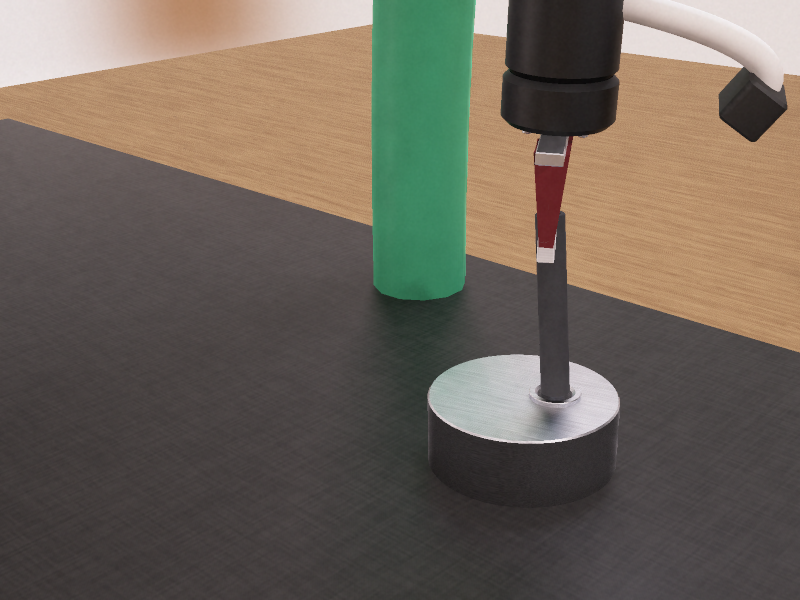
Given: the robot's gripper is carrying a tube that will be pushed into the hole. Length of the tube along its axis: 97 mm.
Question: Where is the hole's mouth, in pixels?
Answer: (555, 391)
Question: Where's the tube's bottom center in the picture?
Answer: (555, 391)
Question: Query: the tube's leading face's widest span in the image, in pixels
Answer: 29 px
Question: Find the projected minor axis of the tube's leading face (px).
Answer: 11 px
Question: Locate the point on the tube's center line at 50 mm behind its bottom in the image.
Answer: (552, 301)
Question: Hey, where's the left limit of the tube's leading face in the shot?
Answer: (540, 391)
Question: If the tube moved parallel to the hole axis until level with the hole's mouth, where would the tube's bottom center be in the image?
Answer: (555, 395)
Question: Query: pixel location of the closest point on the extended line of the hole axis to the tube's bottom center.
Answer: (555, 387)
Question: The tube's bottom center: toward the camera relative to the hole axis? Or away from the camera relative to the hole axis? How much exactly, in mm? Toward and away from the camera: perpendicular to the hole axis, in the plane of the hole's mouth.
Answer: toward, 5 mm
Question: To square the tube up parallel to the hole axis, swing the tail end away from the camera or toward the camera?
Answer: toward
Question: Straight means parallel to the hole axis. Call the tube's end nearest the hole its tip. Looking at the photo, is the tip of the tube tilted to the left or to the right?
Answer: To the right.
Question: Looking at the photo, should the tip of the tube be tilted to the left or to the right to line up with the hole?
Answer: To the left.
